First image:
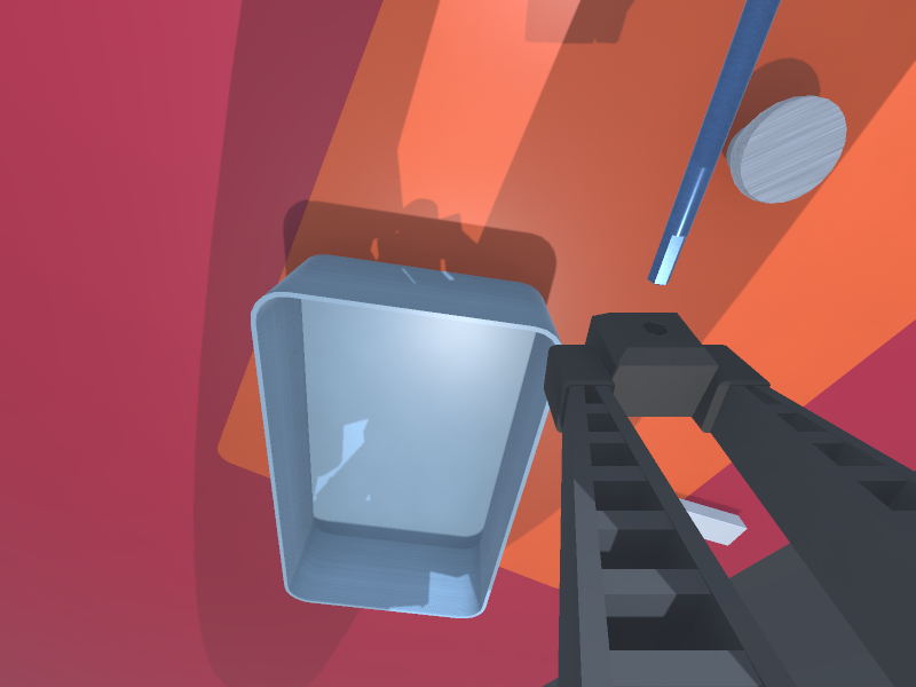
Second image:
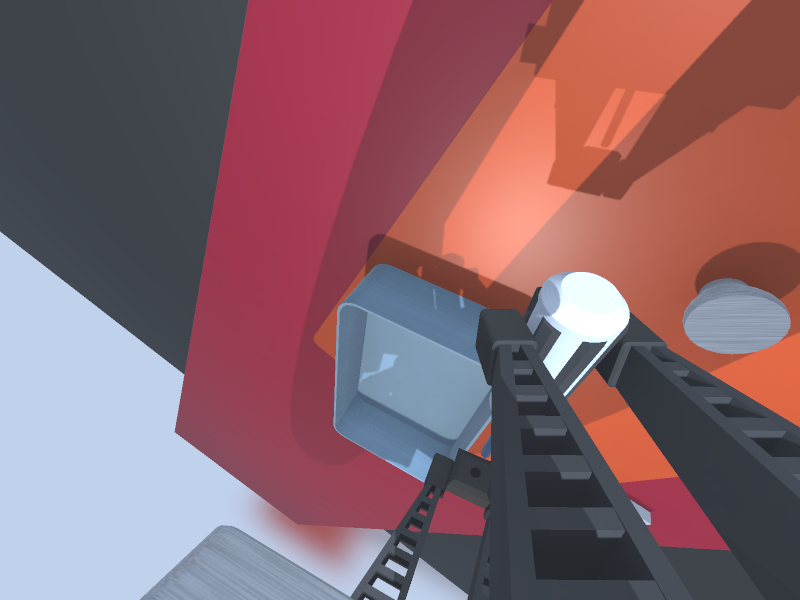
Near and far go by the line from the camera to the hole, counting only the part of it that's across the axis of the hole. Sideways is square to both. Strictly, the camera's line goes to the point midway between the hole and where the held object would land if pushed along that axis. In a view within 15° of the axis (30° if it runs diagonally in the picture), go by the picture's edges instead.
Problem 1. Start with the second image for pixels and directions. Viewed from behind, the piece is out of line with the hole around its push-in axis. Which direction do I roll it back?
Clockwise

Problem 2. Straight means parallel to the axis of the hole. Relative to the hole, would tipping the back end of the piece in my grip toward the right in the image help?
No

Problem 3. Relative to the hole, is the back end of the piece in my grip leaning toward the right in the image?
Yes

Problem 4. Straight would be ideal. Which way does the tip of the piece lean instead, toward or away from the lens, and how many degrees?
Toward the lens, 2°

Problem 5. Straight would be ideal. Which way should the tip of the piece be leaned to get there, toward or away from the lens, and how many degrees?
Away from the lens, 2°

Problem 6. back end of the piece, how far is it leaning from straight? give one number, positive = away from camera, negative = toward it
+2°

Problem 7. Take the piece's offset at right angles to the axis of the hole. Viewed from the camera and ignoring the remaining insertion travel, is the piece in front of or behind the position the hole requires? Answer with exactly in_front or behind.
behind
